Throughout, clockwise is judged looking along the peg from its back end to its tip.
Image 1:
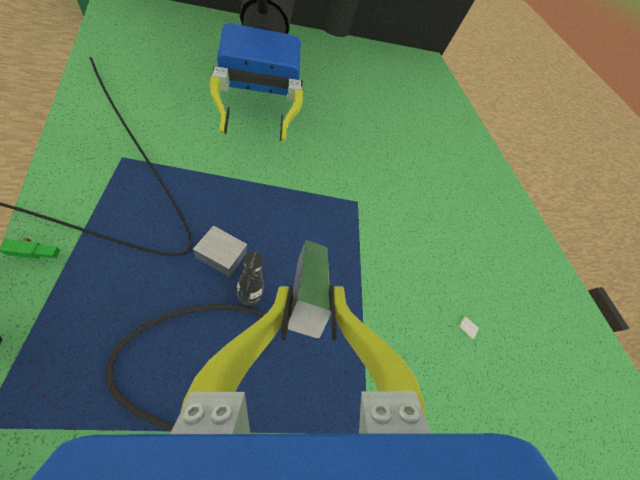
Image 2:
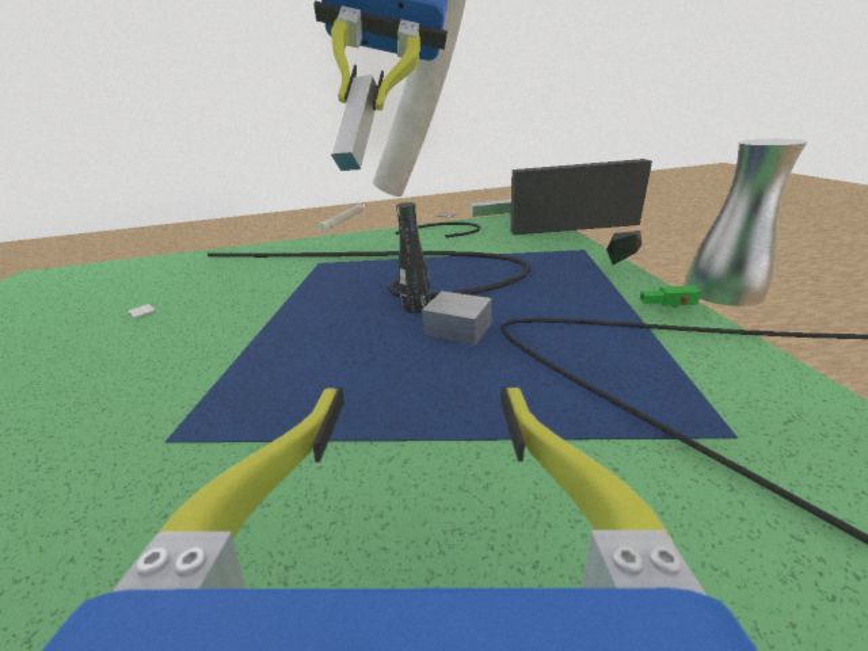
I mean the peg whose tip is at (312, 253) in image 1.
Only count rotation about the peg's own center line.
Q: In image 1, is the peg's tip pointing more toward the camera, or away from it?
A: Away

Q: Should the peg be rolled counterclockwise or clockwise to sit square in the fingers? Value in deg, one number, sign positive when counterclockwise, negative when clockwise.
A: 21.3

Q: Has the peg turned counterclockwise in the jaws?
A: No
